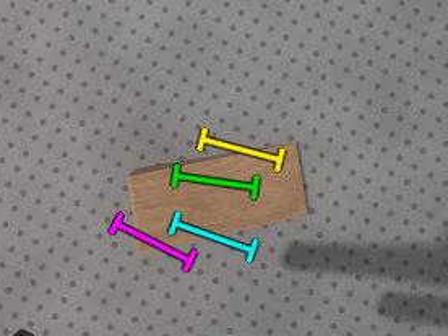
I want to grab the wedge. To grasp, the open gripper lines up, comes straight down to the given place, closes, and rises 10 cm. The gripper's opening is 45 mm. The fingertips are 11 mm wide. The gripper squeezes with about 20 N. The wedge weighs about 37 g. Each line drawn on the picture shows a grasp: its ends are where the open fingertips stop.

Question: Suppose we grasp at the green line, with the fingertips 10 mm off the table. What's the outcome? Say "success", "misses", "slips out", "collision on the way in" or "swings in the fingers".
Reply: collision on the way in
